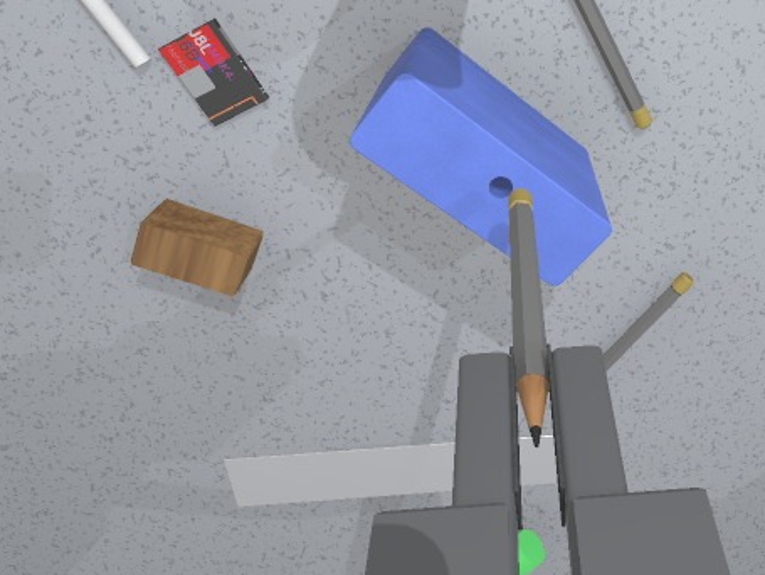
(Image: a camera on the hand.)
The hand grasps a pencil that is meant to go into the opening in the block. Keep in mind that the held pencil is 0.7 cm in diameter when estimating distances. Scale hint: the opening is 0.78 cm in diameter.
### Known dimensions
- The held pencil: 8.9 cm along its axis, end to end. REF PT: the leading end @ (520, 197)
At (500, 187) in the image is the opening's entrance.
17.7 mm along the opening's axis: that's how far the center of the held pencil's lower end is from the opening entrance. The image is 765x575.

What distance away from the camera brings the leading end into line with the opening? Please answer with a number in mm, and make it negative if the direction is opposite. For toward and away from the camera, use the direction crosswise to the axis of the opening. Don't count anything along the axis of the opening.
+5
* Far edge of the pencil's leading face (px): (520, 205)
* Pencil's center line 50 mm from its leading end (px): (527, 301)
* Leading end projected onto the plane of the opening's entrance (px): (518, 172)
